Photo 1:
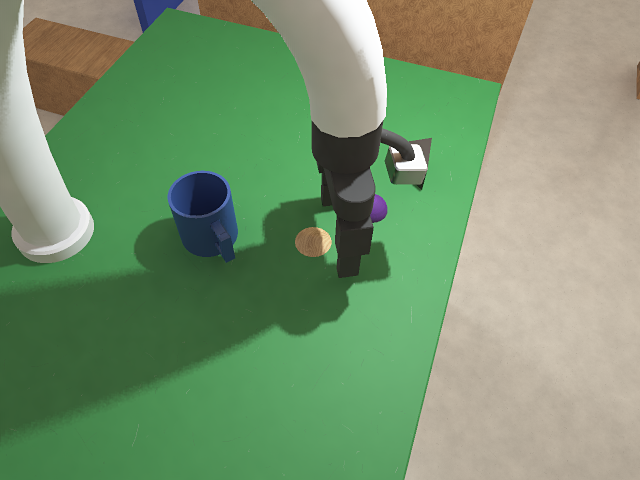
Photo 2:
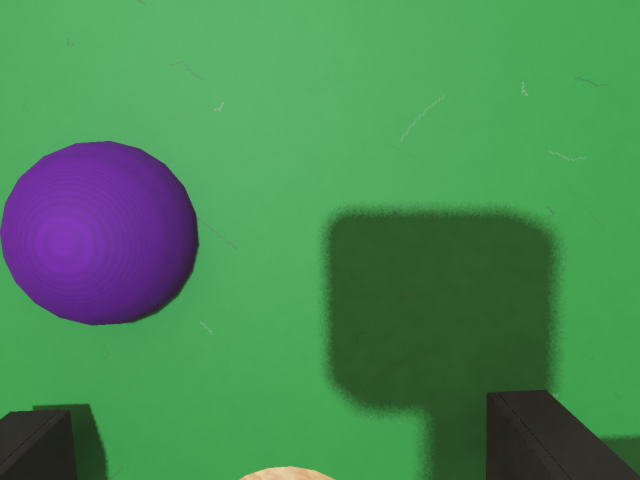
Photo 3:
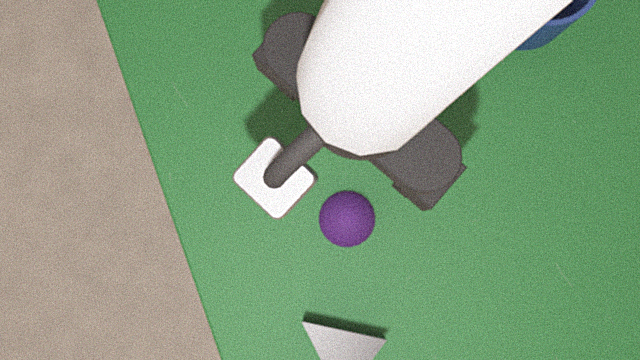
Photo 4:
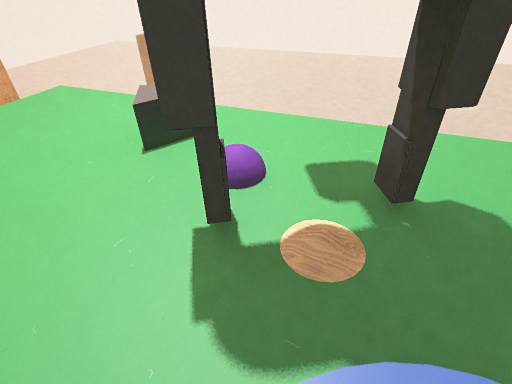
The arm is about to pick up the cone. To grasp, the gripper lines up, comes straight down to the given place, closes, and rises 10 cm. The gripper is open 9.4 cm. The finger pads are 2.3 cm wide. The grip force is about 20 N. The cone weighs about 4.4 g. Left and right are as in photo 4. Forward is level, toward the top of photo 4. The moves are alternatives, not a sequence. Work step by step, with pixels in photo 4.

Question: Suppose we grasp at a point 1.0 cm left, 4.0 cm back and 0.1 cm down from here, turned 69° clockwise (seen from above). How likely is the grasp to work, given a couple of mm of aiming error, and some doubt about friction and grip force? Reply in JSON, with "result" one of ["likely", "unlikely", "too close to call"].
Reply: Open fingertips: (254, 201) and (370, 330)
Their height above the table: 0.7 cm
Way in: clear.
The fingers overlap it by 0.4 cm from their tips.
They meet a corner or a slope.
That's too steep for friction to hold.
Answer: {"result": "unlikely"}

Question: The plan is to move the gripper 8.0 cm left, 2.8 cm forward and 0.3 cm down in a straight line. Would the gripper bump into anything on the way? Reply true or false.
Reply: Path of the gripper's tip: (308, 200) to (186, 180)
Height above the table: 0.8 cm to 0.5 cm
After 7.6 cm, a finger hits the dome at (263, 166).
Answer: true
